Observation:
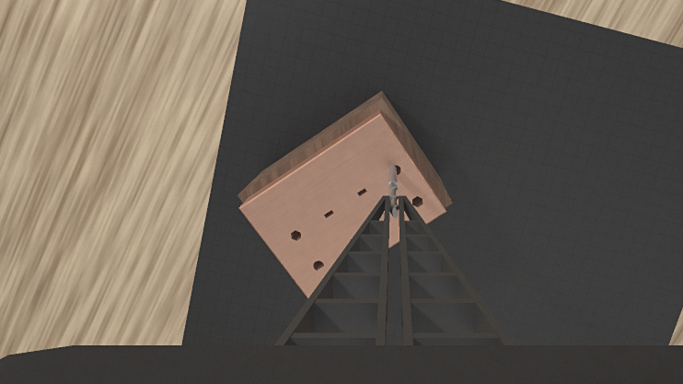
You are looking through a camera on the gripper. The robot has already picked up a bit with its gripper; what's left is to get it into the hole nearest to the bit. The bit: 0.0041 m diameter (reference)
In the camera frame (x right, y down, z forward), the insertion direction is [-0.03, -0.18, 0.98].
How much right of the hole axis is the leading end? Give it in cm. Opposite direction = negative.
-0.19
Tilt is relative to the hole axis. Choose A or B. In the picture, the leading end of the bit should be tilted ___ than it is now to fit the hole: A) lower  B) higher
A
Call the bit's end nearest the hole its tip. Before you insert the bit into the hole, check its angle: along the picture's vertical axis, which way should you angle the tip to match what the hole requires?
Down
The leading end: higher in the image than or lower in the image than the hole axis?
Higher
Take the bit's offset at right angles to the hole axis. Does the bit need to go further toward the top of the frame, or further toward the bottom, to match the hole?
Further toward the bottom
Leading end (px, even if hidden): (391, 168)
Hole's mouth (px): (395, 170)
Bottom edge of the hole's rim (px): (395, 175)
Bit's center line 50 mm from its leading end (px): (394, 208)
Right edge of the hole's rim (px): (401, 170)
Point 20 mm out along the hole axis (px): (397, 181)
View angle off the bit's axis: 17°
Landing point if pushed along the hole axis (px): (391, 168)
